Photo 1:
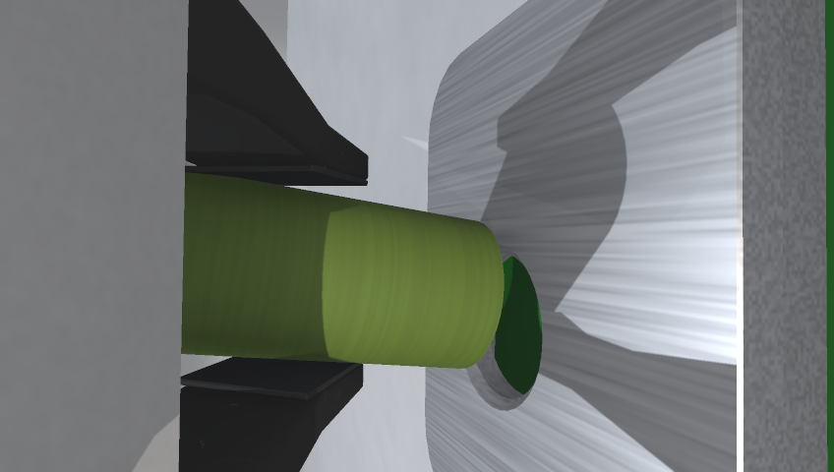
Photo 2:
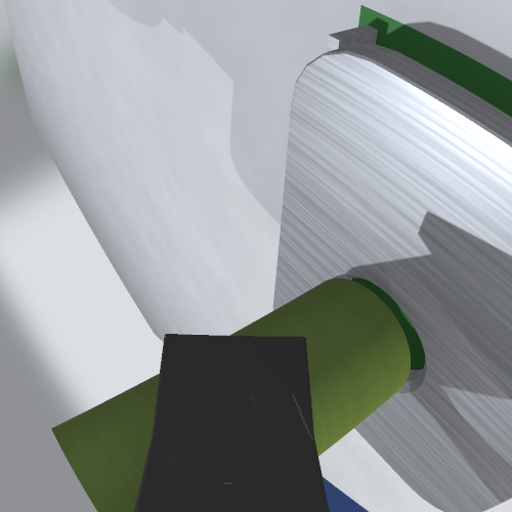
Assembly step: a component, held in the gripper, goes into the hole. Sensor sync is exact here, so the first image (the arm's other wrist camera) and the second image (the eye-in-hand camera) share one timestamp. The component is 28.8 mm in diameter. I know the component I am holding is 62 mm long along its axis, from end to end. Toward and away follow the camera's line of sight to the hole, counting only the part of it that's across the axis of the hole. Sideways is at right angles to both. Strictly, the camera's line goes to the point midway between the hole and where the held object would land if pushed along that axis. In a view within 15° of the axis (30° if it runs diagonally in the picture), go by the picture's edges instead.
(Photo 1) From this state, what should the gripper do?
Tilt the component's back end 7 degrees toward the bottom of the picture, pivoting on its tip. Move the component 6.5 mm toward the bottom of the picture and 1.2 mm to the far side. Then guide it straight in.
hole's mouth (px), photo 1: (493,324)
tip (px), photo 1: (463,293)
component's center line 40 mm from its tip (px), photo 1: (252,268)
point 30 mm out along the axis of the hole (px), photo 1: (347,332)
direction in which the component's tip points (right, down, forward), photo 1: [0.91, 0.15, 0.38]
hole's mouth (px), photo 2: (371,336)
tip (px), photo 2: (357,338)
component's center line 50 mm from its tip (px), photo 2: (155,469)
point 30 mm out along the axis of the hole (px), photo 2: (270,410)
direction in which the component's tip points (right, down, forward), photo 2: [0.79, -0.35, 0.50]
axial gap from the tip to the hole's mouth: 7.0 mm
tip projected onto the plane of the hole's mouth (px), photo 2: (379,322)
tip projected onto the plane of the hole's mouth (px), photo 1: (494,292)
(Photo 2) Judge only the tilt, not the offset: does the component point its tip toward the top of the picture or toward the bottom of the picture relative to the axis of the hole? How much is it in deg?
down, 1 degree
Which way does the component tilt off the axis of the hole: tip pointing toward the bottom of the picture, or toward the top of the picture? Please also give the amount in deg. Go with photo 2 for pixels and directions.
down, 1 degree
